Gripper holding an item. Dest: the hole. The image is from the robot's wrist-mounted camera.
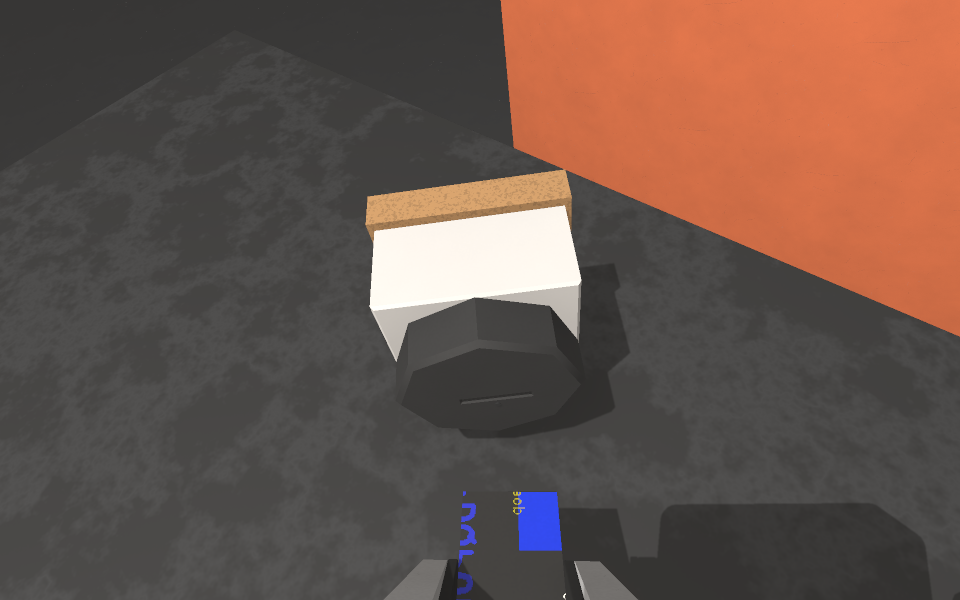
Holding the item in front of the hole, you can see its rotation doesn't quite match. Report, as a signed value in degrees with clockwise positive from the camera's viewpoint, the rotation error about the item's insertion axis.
+4.9 degrees
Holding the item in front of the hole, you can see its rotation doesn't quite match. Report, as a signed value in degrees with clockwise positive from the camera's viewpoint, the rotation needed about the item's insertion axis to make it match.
-4.9 degrees
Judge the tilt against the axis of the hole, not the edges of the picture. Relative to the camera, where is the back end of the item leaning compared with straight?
Toward the camera
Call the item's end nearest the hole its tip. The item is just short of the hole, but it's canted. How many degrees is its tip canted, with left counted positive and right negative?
-4.3°
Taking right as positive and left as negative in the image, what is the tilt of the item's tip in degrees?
4.3°
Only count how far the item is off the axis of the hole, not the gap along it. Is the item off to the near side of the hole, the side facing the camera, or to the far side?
near
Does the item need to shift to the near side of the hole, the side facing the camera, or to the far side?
far
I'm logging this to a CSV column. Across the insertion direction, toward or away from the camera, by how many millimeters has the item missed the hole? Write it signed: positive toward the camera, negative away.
30.0
